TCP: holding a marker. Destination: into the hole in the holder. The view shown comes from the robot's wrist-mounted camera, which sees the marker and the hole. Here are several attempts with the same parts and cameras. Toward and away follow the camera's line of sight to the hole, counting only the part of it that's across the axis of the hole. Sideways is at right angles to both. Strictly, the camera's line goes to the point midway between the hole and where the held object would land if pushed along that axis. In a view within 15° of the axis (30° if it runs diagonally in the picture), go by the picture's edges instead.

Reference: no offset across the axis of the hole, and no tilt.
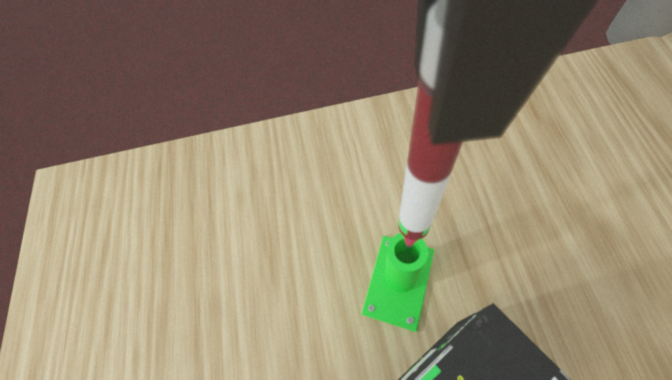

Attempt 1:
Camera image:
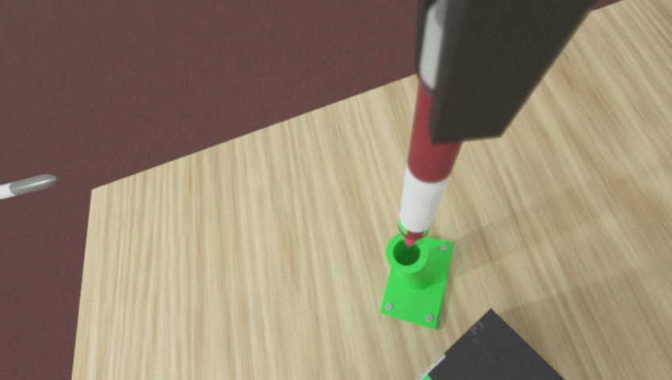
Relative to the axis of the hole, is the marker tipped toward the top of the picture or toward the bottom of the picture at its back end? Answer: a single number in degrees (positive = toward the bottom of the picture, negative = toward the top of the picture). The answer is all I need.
-3
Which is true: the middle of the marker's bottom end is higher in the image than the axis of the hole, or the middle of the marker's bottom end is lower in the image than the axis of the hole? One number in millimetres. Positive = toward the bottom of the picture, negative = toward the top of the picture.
-2.7
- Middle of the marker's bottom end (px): [408, 246]

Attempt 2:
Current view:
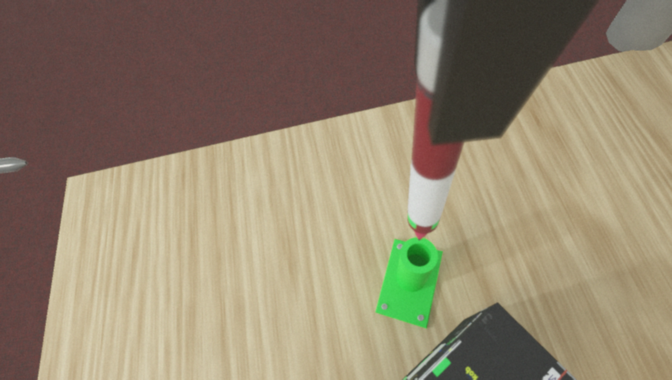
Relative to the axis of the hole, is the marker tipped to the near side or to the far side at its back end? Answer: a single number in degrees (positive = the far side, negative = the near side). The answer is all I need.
-2
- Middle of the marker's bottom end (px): [419, 239]

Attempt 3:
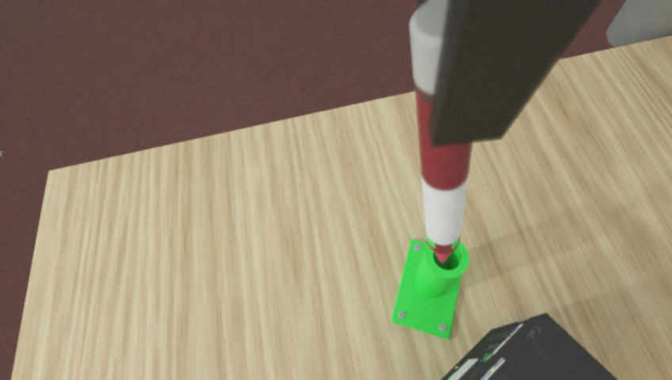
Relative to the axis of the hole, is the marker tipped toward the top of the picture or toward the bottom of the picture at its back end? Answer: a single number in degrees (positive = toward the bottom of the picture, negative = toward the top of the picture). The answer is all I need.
-4
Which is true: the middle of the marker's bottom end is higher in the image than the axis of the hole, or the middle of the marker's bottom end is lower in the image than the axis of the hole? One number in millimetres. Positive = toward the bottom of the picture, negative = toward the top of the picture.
+3.8
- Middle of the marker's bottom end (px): [442, 262]
